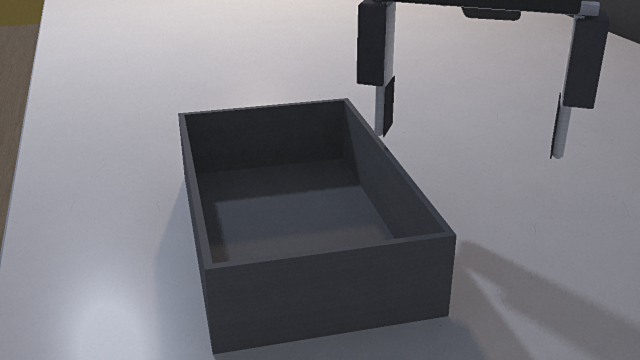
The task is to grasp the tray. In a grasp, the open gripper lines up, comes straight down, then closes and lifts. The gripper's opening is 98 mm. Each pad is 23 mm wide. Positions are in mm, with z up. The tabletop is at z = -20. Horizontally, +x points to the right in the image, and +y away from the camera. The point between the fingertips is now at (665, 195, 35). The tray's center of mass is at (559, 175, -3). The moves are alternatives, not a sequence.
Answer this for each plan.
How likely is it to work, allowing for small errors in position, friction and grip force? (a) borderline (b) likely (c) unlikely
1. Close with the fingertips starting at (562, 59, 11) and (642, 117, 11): c
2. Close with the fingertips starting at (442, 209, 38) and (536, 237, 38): c
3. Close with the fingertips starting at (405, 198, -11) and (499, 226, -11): b
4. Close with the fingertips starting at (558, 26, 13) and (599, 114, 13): b
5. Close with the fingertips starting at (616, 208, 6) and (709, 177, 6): c
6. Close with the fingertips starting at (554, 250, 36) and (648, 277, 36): c
